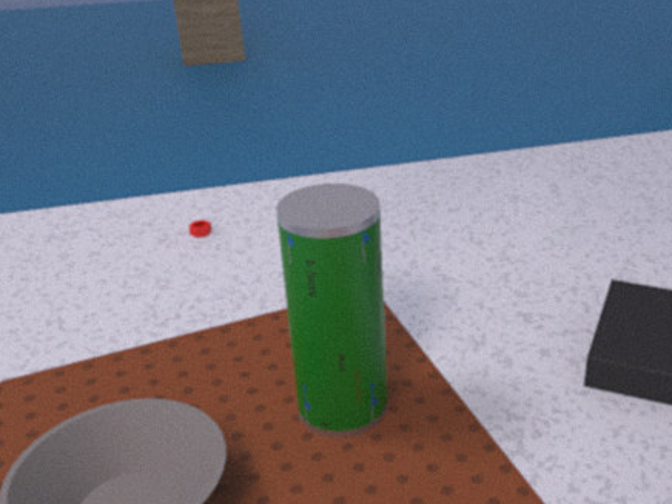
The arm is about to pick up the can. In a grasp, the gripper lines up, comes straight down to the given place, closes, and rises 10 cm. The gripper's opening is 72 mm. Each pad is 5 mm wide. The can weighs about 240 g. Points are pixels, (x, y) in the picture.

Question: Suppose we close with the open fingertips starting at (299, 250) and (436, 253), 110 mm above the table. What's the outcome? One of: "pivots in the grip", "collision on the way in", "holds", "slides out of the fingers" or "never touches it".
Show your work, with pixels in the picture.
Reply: Way in: a finger hits the can at (290, 210).
Answer: collision on the way in
